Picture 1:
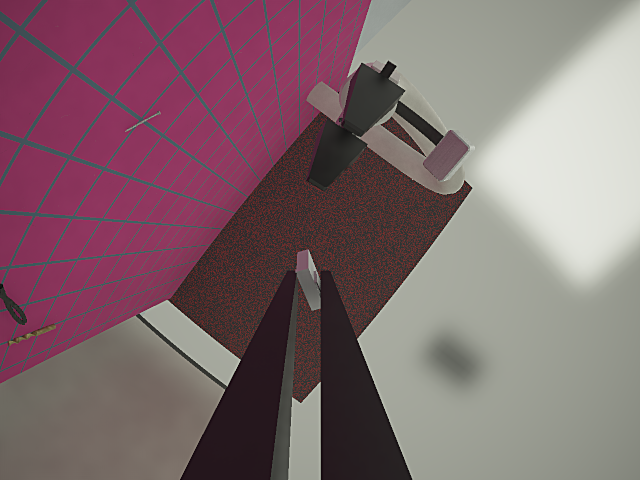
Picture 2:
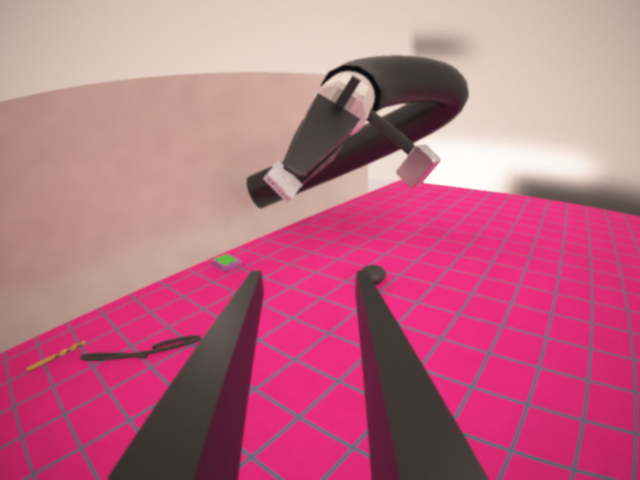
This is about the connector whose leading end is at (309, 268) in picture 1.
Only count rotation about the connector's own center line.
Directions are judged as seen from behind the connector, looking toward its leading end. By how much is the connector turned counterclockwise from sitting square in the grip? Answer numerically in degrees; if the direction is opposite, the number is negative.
+18
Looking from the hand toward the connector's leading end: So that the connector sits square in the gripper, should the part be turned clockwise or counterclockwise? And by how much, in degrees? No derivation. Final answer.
18° clockwise
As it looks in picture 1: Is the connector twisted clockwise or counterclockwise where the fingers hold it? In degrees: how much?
18° counterclockwise
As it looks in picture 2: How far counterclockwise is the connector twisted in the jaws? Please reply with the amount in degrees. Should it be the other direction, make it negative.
-18
